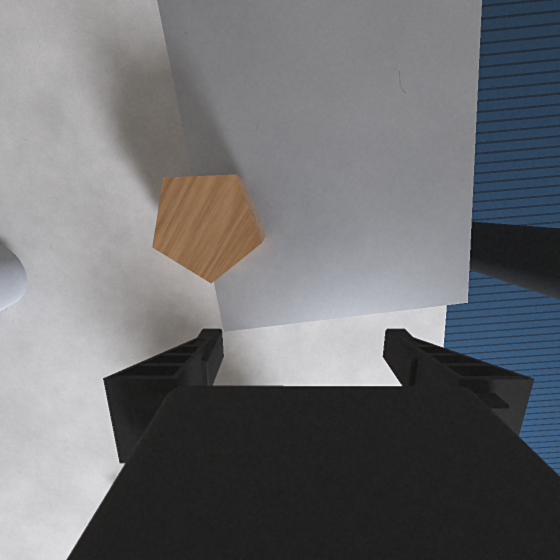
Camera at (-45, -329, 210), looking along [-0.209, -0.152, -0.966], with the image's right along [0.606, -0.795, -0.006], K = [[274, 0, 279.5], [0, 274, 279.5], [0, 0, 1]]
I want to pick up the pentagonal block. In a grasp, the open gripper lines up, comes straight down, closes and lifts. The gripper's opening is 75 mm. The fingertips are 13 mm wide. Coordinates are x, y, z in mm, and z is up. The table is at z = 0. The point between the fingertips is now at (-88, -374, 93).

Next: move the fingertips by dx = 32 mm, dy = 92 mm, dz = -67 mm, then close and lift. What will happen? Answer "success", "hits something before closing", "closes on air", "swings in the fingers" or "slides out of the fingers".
success
